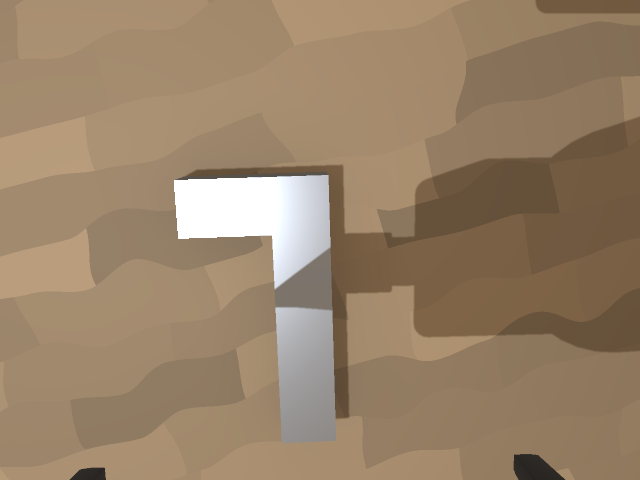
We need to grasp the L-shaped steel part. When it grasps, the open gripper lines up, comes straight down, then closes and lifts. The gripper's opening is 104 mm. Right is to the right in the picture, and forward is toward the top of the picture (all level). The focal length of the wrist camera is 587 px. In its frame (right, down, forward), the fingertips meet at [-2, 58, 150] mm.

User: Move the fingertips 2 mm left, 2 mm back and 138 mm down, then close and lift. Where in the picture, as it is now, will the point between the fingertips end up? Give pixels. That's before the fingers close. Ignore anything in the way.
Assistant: [304, 312]

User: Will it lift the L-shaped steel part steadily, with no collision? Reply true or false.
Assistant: true

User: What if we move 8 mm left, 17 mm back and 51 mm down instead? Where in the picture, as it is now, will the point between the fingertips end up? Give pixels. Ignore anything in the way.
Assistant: [287, 430]

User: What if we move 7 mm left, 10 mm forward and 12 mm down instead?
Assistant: [286, 408]

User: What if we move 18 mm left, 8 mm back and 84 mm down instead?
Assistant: [264, 368]

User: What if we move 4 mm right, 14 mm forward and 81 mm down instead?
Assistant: [318, 315]
